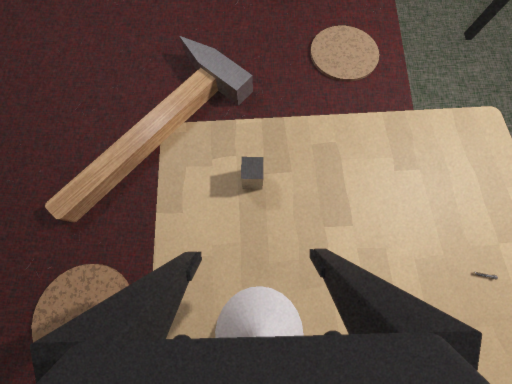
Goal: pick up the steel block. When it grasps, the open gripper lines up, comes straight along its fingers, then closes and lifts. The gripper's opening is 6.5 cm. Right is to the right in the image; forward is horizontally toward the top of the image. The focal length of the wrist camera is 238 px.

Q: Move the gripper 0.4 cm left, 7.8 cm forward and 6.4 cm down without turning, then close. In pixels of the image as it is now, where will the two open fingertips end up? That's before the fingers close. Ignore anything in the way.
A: (217, 173) and (285, 171)

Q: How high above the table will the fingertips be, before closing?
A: 2.8 cm

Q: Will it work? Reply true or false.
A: true

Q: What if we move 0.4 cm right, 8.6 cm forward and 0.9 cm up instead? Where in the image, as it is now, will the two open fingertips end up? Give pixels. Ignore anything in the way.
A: (213, 123) and (310, 121)

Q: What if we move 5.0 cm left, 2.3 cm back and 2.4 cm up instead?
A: (83, 304) and (219, 301)

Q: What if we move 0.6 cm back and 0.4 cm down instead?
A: (202, 266) and (308, 264)

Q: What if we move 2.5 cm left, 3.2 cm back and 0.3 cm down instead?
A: (156, 314) and (269, 311)

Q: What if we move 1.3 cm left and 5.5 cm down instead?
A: (199, 257) and (278, 255)

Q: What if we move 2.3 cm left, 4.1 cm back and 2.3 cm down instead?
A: (170, 323) and (270, 320)

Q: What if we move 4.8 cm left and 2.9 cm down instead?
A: (143, 256) and (233, 254)
